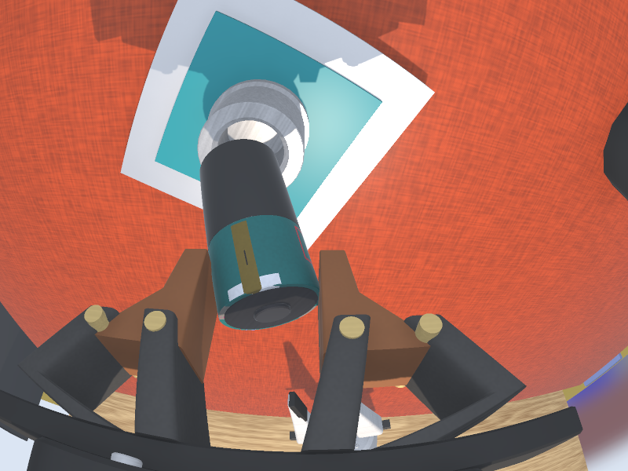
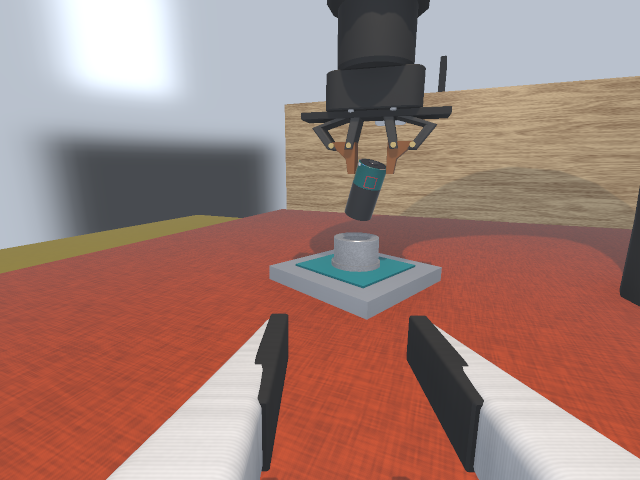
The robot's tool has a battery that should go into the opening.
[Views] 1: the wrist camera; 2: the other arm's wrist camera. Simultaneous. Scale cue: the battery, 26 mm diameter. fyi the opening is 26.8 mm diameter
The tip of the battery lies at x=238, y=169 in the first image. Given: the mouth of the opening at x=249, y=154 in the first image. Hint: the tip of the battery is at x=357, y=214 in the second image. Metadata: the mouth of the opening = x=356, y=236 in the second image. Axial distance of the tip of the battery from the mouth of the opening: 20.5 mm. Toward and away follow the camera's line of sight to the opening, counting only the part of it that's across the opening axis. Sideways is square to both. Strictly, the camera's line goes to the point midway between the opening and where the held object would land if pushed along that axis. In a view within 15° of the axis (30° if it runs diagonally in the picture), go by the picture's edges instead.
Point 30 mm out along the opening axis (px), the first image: x=235, y=197
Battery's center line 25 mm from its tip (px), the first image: x=251, y=229
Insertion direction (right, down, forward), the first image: [-0.02, -0.66, 0.76]
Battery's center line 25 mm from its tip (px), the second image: x=365, y=190
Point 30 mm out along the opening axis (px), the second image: x=357, y=205
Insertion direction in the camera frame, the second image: [-0.01, 0.97, 0.23]
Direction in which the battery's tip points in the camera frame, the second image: [-0.21, 0.83, 0.52]
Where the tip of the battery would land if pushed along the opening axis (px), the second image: x=357, y=235
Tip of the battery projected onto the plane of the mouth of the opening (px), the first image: x=248, y=143
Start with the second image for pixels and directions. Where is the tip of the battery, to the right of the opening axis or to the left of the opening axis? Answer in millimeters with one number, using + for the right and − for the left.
1
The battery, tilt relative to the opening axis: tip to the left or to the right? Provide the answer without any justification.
Left
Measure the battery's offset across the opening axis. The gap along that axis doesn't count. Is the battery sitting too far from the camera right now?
Yes
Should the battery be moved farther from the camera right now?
No
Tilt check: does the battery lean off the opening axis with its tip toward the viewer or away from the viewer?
Away
